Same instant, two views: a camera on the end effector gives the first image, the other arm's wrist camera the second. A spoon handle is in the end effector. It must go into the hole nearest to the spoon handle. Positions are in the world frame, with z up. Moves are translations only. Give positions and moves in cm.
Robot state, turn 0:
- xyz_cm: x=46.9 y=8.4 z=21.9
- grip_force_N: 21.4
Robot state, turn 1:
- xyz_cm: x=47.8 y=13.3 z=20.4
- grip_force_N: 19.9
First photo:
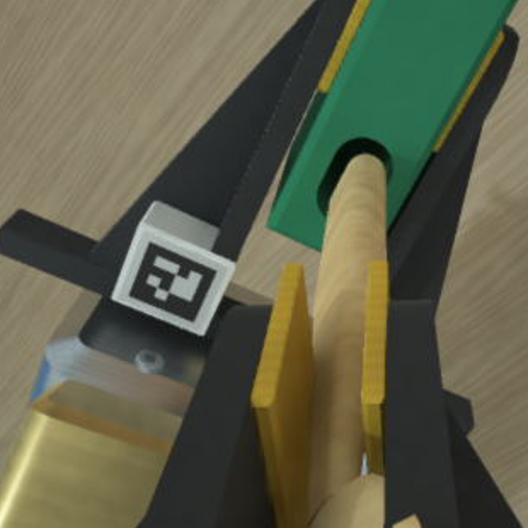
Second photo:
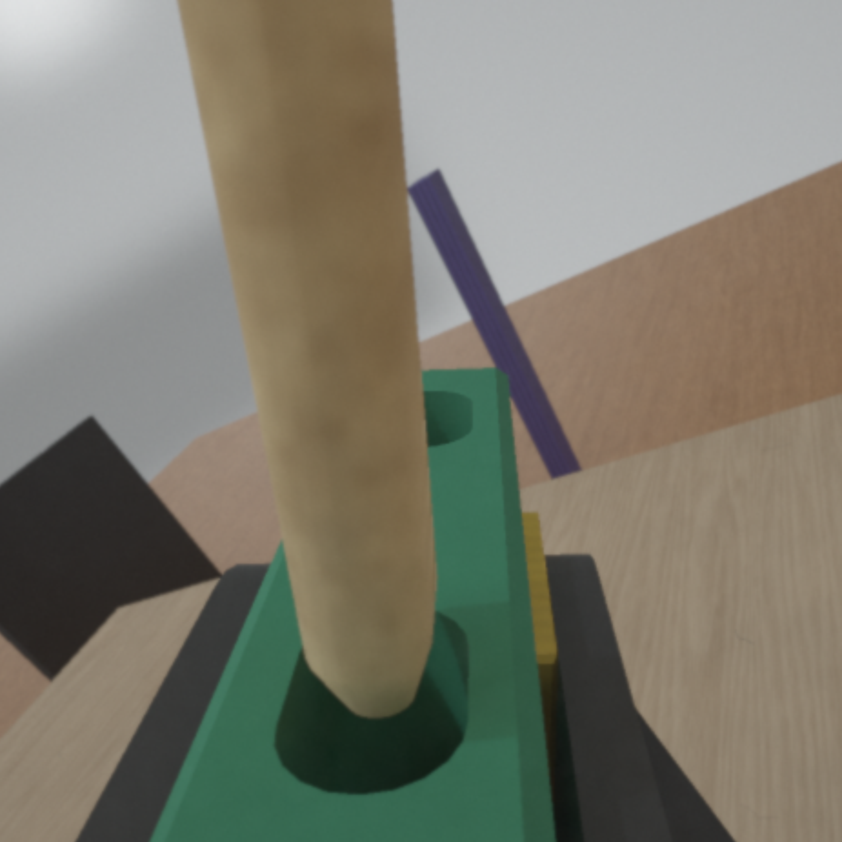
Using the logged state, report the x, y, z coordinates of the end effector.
x=47.8 y=13.3 z=20.4
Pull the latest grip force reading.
19.9 N
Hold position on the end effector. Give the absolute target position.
x=47.8 y=13.3 z=20.4
